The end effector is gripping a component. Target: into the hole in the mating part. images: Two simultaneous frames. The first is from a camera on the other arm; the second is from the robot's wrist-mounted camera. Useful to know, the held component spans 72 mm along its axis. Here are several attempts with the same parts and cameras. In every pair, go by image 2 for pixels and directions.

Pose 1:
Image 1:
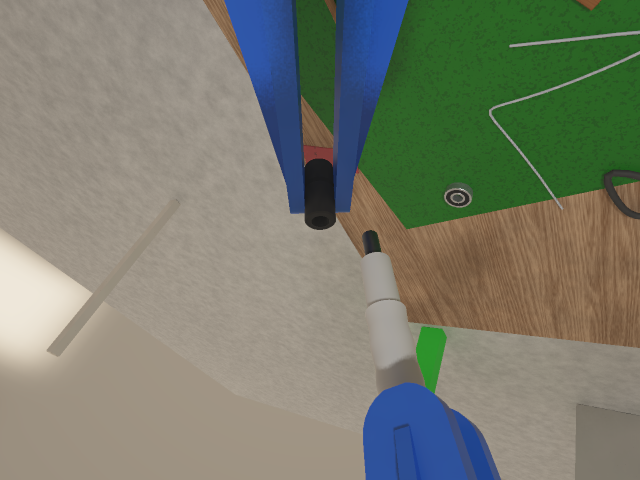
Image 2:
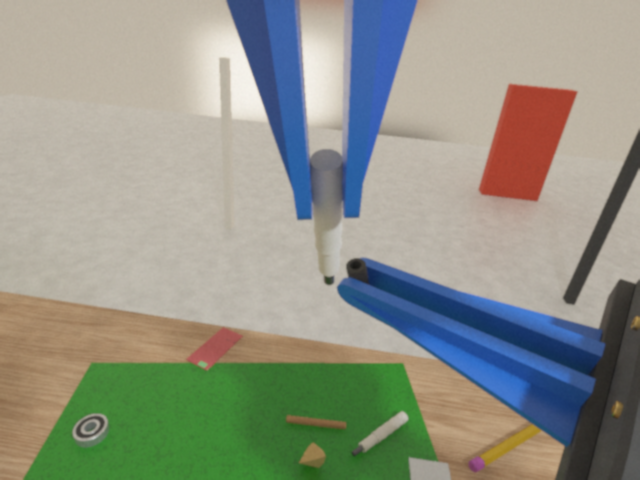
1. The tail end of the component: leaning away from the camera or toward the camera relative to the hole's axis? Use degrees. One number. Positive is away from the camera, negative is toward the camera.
-9
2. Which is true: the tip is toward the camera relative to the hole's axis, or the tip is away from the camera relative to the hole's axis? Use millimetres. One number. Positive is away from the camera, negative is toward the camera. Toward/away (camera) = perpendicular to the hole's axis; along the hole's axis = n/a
-8.2
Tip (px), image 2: (329, 280)
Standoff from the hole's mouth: 2.7 mm

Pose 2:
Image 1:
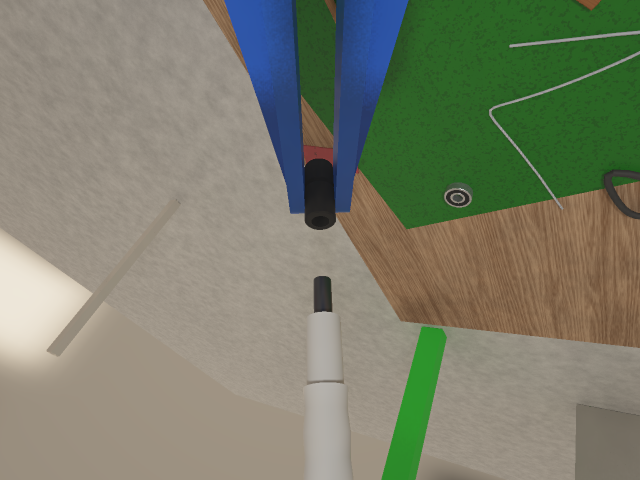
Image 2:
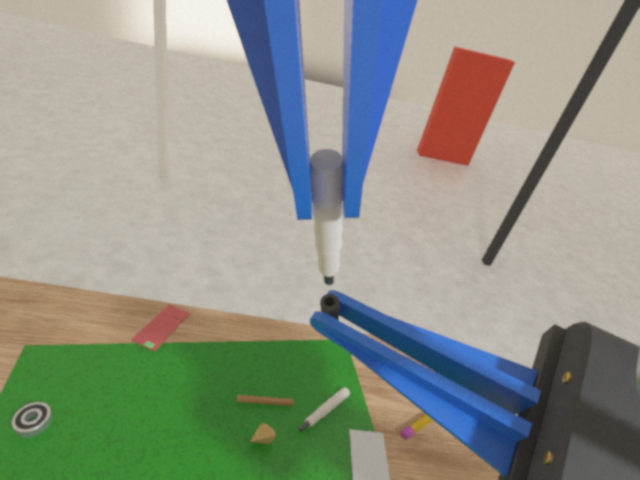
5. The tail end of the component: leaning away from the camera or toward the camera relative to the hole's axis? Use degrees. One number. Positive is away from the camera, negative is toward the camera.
0
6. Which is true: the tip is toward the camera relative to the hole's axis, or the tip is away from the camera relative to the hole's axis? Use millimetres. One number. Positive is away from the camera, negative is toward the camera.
0.0
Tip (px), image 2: (329, 280)
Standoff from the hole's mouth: 20.1 mm

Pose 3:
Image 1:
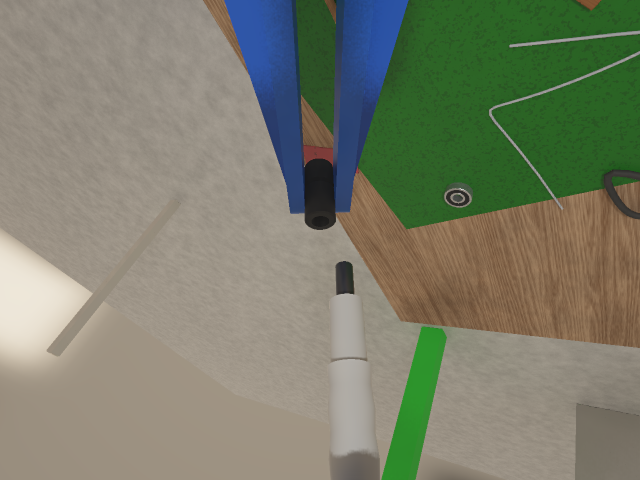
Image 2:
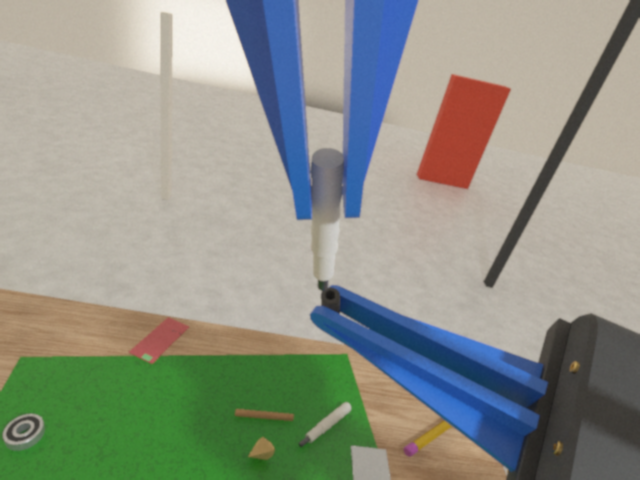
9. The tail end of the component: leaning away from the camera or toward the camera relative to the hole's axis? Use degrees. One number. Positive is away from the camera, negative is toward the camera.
-1
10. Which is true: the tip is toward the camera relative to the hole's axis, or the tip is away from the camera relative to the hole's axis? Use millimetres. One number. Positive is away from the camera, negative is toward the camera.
-5.2
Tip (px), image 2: (322, 286)
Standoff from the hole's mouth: 15.7 mm
